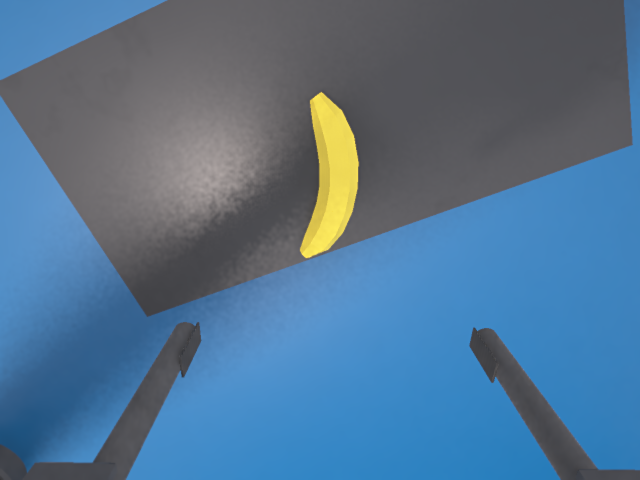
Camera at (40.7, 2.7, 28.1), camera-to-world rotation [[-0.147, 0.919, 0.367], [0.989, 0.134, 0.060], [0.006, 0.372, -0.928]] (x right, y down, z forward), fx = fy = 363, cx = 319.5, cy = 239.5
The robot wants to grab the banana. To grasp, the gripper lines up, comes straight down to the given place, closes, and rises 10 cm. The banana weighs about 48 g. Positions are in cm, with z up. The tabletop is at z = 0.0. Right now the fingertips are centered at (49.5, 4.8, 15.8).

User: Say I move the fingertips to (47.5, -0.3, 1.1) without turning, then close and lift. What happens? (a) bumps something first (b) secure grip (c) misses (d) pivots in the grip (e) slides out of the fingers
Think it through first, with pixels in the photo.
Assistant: Open fingertips: (191, 182) and (337, 186)
Their height above the table: 1.1 cm
Way in: a finger hits the banana at (339, 190).
Answer: a
